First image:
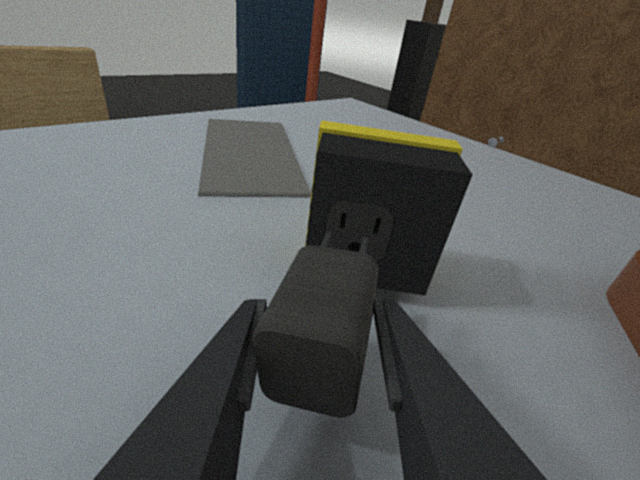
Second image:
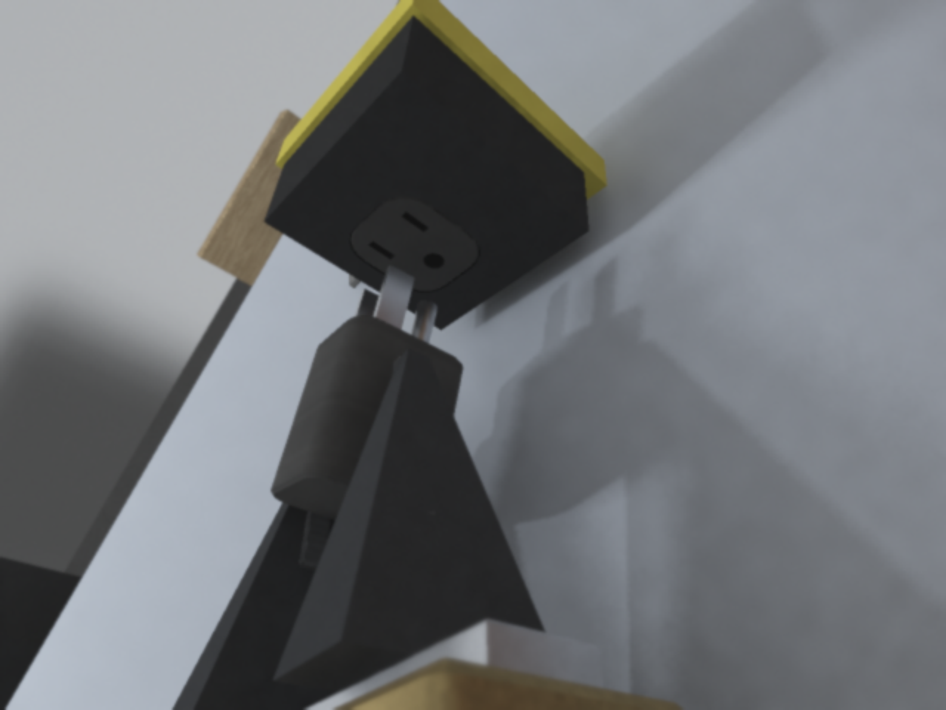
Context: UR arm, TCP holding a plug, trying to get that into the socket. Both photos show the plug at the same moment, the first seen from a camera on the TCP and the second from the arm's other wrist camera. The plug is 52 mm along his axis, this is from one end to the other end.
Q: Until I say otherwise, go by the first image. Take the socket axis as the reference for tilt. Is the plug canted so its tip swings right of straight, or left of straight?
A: Right
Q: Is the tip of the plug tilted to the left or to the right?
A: The tip is tilted to the right.
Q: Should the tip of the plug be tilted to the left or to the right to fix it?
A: The tip should be tilted to the left.
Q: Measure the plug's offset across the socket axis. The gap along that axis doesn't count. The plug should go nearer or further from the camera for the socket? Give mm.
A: Nearer, 1.3 mm.
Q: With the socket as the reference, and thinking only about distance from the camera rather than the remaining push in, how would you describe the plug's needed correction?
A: Closer to the camera
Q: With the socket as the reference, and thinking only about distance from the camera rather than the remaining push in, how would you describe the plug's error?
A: Further from the camera than the target
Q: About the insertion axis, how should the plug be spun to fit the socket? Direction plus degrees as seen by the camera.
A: CW 7°
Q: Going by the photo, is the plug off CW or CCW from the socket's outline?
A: It's off 7° CCW.
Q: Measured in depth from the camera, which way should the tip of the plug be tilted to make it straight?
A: Toward the camera
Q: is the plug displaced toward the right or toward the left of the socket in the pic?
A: toward the left
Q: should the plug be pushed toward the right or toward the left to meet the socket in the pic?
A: toward the right
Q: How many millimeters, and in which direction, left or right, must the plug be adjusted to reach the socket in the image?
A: 3.9 mm, right
